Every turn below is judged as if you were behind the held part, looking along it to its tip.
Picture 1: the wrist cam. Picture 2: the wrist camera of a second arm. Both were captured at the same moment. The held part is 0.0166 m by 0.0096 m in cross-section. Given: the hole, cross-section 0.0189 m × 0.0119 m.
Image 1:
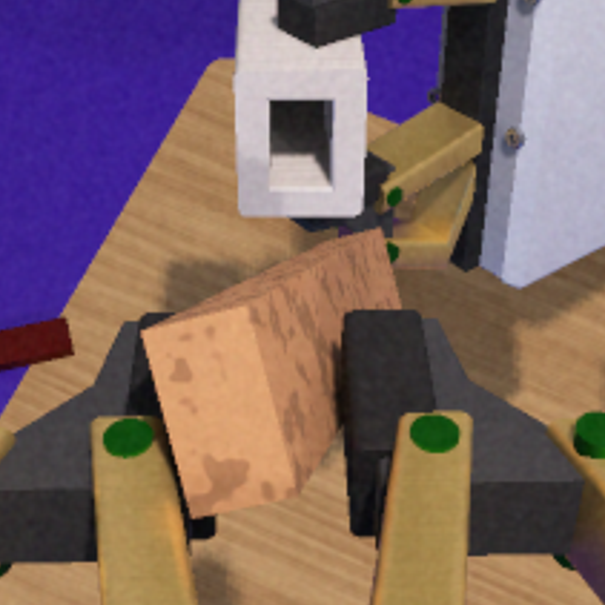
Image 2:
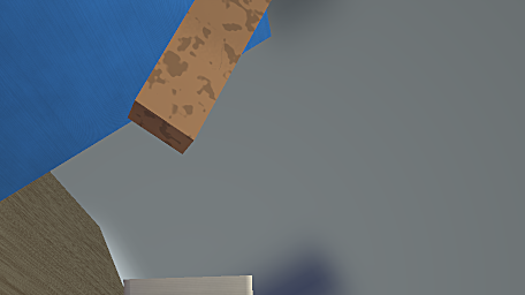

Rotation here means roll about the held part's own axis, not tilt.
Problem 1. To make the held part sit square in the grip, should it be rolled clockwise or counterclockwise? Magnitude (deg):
14° clockwise
